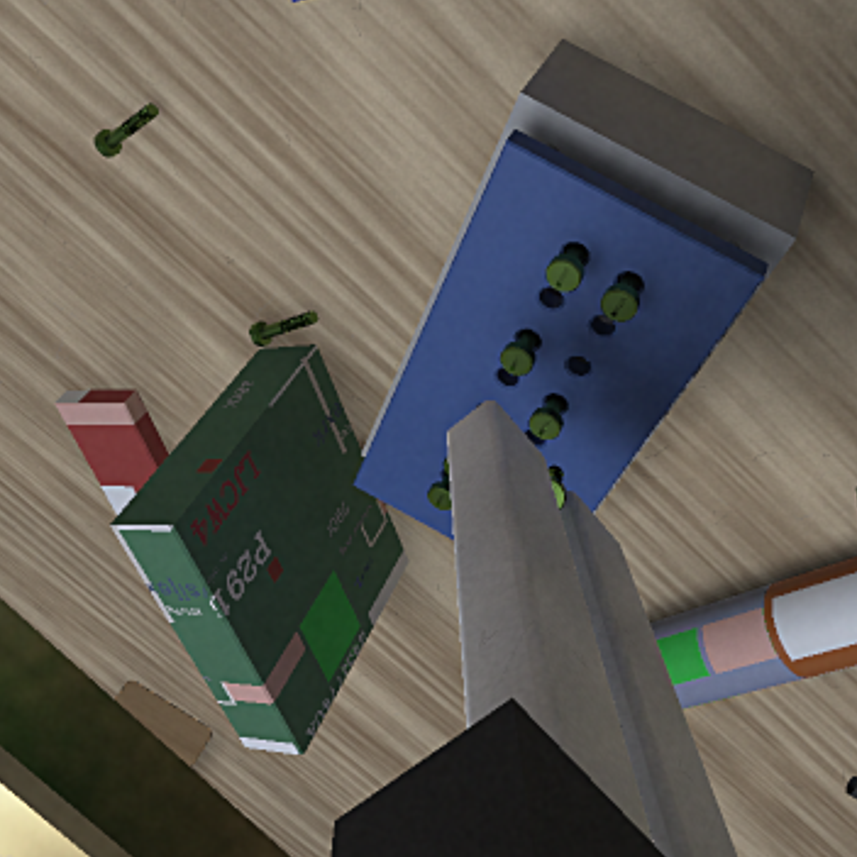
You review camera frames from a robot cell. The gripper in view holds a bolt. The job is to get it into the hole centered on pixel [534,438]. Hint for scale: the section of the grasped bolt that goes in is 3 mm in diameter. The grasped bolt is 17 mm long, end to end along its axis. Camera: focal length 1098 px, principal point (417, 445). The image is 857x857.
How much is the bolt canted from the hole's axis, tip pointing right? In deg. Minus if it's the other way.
0

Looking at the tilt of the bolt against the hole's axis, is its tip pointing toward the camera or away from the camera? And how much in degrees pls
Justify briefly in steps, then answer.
If it were straight, the bolt would be seen about 44° from end-on
It's seen about 12° from end-on
Its rear end leans 44 - 12 = 32° toward the camera, so its tip points away from the camera
Answer: away, 32°

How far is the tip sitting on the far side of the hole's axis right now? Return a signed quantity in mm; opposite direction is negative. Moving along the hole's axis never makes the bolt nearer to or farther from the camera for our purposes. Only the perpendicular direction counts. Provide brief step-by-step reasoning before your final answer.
Tip at (554, 474), hole at (534, 438)
Gap along the axis ≈ 16.2 mm
Pushed straight in, it lands at (581, 414)
Its miss has a component of 41.3 px toward the camera
Scale that way ≈ 4.24 px/mm
Offset = 41.3 / 4.24 = 9.7 mm
Answer: -9.7

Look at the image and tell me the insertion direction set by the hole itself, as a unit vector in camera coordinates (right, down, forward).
[0.37, -0.61, 0.70]

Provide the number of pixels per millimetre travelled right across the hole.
5.6

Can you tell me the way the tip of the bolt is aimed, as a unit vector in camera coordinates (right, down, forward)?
[0.19, -0.17, 0.97]

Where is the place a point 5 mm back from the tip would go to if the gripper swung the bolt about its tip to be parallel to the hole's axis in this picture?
(545, 493)

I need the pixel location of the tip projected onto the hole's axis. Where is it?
(505, 497)

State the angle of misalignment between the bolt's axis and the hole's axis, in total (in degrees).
32°
